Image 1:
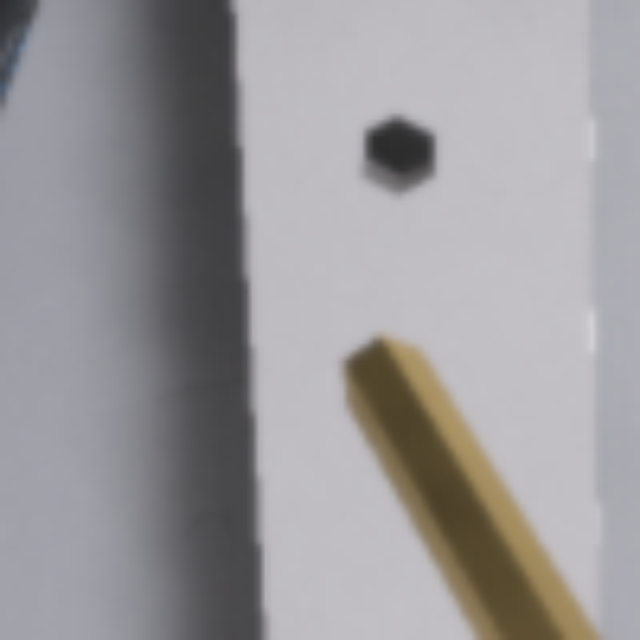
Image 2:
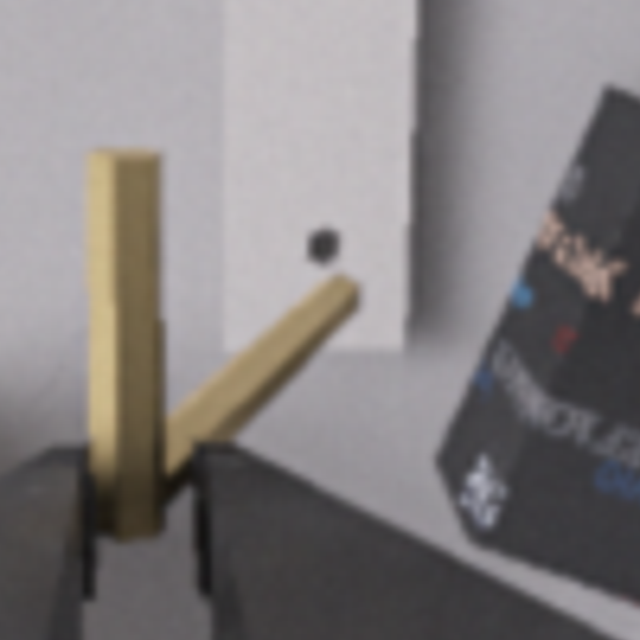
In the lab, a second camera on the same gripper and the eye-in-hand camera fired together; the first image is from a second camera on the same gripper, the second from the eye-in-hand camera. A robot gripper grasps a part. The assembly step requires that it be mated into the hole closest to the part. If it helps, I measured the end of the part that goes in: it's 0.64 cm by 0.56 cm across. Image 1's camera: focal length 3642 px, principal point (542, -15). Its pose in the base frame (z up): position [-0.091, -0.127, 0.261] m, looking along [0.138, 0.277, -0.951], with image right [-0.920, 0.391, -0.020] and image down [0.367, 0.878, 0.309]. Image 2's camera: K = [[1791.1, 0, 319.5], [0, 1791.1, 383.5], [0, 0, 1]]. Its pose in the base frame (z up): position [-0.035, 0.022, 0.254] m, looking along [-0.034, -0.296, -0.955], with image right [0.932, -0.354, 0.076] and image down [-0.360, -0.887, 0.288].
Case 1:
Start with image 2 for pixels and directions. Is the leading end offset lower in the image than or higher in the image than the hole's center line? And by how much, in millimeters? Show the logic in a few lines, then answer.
Leading end at (341, 294), hole at (325, 247)
Gap along the axis ≈ 37.4 mm
Pushed straight in, it lands at (319, 234)
Its miss has a component of 13.4 px up in the image
Scale that way ≈ 6.54 px/mm
Offset = 13.4 / 6.54 = 2.0 mm
Final answer: Higher, 2.0 mm

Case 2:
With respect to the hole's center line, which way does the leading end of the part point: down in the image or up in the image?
Down

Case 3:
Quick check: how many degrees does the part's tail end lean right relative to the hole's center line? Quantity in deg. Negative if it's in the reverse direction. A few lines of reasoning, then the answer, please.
Leading end at (341, 294)
50 mm back along its center line: (237, 393)
If it were straight, that would be at (383, 411)
The difference has a component of 145.0 px left
At about 9.67 px/mm, that's 145.0 / 9.67 = 15.0 mm
Its tail end leans asin(15.0 / 50) = 17° that way, so its leading end points right
Final answer: -17

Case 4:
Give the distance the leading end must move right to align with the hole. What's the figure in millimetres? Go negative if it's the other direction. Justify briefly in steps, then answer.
Leading end at (341, 294), hole at (325, 247)
Gap along the axis ≈ 37.4 mm
Pushed straight in, it lands at (319, 234)
Its miss has a component of 6.3 px left
Scale that way ≈ 6.66 px/mm
Offset = 6.3 / 6.66 = 0.9 mm
Final answer: 0.9
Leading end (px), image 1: (381, 373)
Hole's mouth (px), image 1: (397, 155)
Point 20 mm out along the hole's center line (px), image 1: (382, 251)
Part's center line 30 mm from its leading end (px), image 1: (499, 573)
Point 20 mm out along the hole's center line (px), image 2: (337, 278)
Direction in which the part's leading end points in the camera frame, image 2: [0.23, -0.25, 0.94]
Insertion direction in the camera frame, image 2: [-0.08, -0.29, 0.95]
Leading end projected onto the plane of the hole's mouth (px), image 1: (411, 179)

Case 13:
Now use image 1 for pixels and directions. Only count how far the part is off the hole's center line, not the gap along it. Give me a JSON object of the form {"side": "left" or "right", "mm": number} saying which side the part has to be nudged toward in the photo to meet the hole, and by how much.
{"side": "left", "mm": 1.3}

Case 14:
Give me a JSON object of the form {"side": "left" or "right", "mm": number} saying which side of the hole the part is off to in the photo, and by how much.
{"side": "right", "mm": 1.3}
